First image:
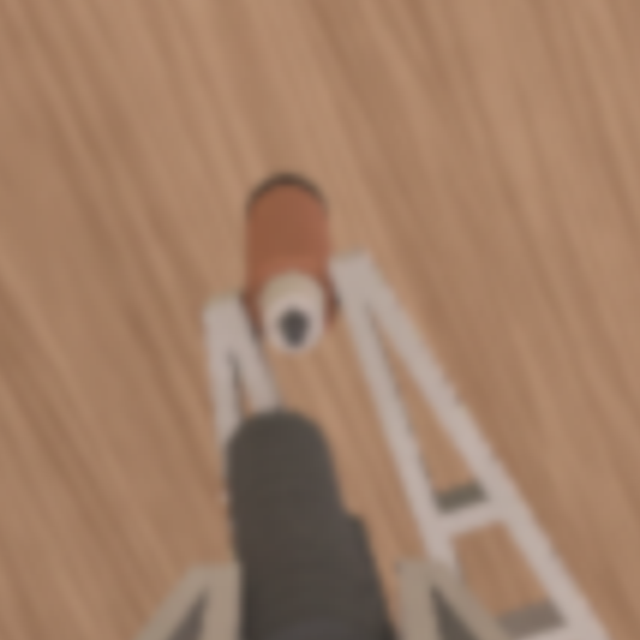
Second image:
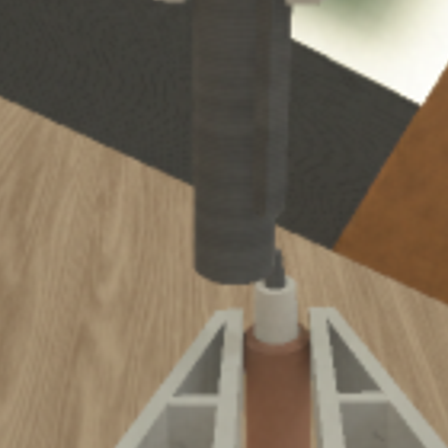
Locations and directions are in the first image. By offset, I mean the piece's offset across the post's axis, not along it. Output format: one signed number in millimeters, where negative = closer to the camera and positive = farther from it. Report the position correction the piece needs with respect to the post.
-10.9
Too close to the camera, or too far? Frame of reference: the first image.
Too far.
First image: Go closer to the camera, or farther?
Closer.
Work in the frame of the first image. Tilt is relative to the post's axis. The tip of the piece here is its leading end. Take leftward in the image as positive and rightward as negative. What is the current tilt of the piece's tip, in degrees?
3°
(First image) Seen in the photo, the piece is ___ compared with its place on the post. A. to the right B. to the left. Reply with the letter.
B
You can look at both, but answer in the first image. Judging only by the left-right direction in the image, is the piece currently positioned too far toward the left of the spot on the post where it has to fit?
Yes
